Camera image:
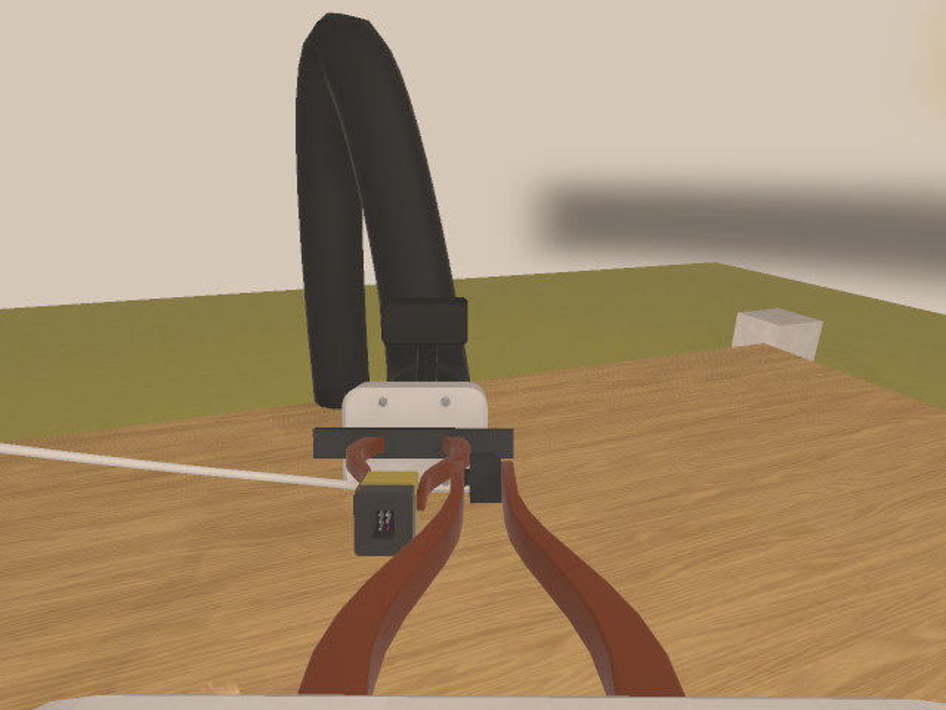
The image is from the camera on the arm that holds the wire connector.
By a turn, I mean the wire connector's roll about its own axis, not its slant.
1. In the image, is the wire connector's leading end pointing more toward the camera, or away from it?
away
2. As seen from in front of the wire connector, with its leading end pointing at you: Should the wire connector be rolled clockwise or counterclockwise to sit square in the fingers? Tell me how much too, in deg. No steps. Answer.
1° counterclockwise
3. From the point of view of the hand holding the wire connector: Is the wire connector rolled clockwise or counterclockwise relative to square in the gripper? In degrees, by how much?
1° counterclockwise
